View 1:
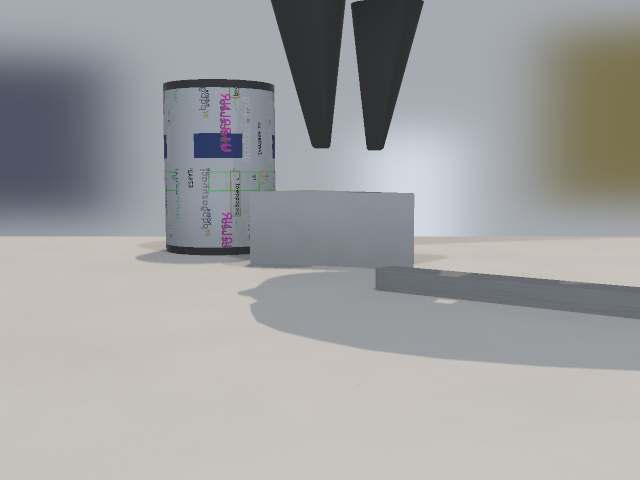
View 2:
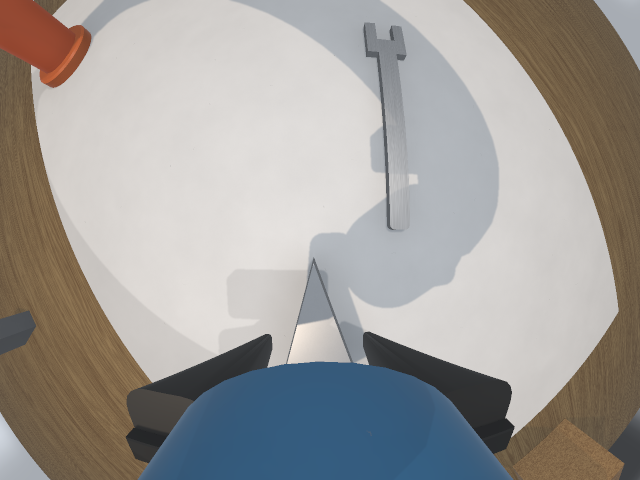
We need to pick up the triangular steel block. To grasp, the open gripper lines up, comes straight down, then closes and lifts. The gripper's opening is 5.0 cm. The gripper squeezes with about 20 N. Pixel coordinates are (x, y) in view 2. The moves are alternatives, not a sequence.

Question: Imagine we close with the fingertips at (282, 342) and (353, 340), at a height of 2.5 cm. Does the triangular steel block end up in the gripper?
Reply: Yes

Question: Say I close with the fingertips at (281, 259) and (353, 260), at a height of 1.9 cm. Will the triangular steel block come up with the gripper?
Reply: No

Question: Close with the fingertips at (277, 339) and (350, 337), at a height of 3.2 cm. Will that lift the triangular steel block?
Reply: Yes
